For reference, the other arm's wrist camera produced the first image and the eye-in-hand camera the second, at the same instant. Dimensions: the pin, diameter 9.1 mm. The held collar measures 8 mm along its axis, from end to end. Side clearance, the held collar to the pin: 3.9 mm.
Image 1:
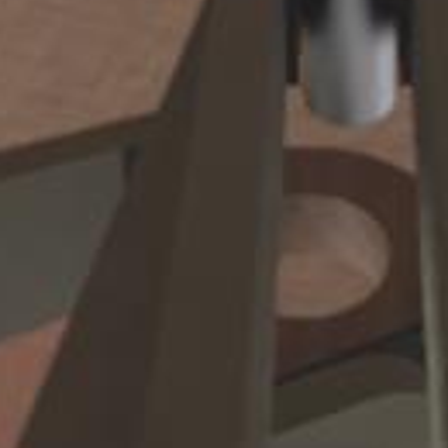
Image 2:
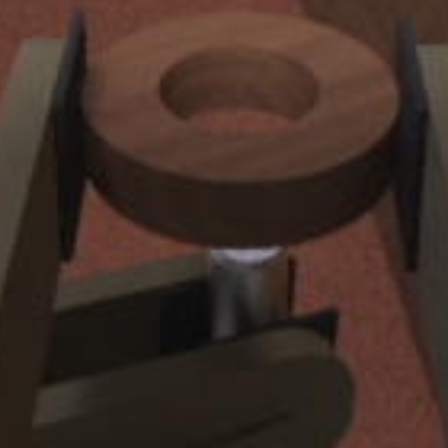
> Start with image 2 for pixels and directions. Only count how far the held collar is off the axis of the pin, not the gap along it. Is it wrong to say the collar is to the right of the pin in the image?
Yes
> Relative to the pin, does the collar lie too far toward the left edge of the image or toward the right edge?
It lies too far toward the left edge.
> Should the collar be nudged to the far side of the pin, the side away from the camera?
Yes
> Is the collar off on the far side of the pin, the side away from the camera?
No
